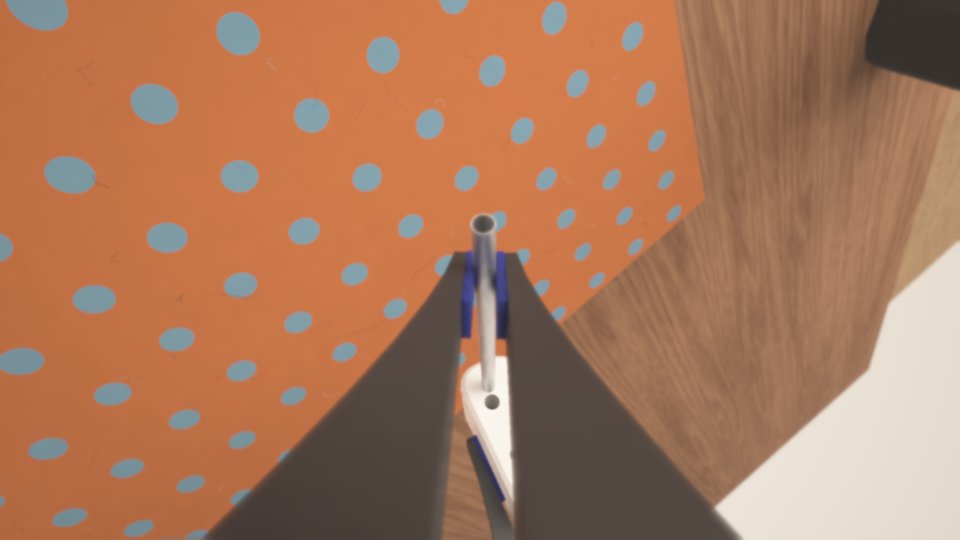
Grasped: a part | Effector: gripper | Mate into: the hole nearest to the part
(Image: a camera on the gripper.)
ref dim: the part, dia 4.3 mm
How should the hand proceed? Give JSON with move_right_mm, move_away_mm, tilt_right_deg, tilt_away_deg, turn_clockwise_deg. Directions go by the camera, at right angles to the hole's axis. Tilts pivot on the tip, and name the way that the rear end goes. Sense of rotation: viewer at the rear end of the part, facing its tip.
{"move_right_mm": 1.2, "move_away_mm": -4.9, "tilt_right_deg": 1, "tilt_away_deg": 0, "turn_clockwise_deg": 0}
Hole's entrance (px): (492, 402)
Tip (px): (488, 386)
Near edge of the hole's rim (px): (491, 410)
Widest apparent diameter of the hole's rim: 16 px
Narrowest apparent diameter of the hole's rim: 16 px
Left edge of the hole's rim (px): (484, 401)
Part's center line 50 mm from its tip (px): (486, 320)
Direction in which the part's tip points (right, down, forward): [0.04, 0.51, 0.86]
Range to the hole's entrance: 16.2 cm
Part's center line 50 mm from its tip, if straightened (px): (489, 319)
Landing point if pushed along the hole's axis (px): (488, 386)
